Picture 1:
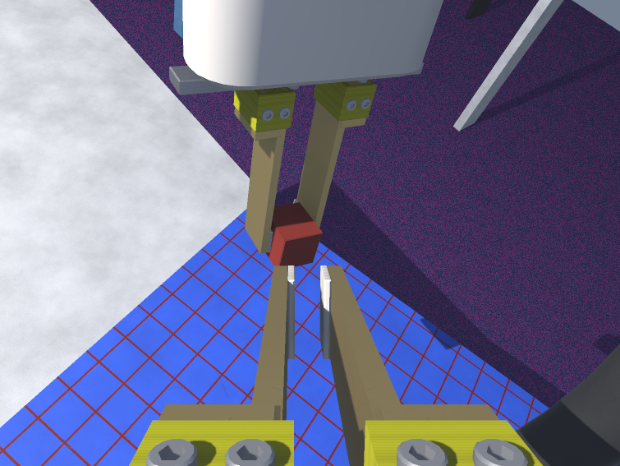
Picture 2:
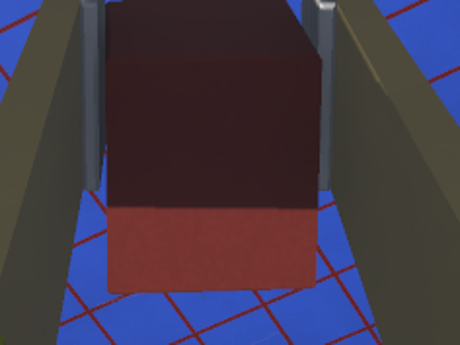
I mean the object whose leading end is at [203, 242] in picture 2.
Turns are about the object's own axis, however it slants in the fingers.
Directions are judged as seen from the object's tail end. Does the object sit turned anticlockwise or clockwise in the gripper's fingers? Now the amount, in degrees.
3° anticlockwise

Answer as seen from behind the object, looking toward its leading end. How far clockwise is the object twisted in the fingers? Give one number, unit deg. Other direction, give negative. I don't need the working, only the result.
-3

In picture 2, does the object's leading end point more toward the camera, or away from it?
away

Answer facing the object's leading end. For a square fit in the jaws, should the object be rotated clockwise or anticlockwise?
anticlockwise

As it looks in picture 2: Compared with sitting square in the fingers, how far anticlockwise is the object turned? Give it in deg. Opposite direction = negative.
3

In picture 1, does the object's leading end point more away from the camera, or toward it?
toward
